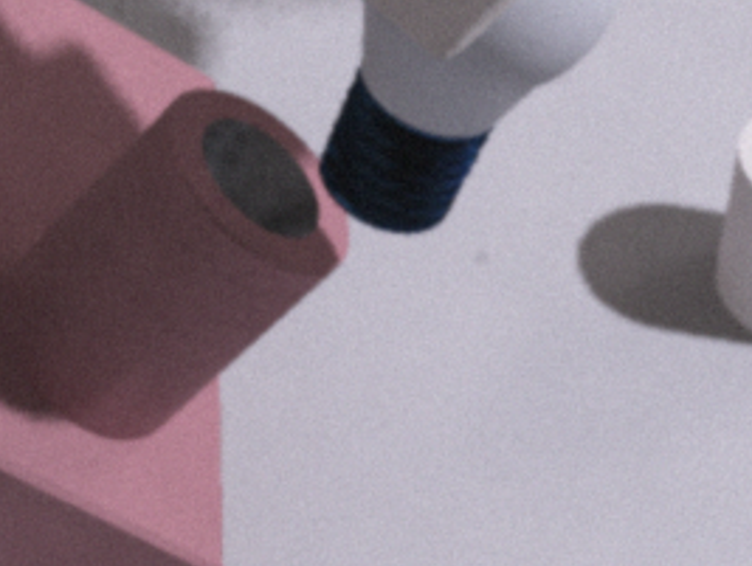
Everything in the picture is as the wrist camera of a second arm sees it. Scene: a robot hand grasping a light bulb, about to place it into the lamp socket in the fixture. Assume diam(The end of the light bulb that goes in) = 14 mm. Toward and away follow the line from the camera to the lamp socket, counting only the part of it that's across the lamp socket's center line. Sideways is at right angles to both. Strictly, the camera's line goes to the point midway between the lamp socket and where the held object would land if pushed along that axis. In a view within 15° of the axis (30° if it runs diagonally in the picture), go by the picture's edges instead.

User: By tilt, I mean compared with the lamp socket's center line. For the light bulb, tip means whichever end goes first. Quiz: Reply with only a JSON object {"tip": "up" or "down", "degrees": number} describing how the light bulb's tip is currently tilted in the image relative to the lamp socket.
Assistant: {"tip": "down", "degrees": 17}

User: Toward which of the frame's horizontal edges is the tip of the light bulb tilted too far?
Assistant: Toward the bottom edge

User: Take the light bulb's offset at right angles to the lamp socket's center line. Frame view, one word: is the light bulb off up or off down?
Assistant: down

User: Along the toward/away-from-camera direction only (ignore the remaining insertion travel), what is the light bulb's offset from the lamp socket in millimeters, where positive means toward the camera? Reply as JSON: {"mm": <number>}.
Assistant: {"mm": 5.6}

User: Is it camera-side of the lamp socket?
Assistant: Yes.

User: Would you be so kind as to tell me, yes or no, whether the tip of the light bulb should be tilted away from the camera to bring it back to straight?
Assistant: No

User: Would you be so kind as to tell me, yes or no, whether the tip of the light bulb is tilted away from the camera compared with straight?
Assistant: Yes

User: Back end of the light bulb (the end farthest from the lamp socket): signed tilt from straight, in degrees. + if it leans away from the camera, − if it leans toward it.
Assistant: -13°
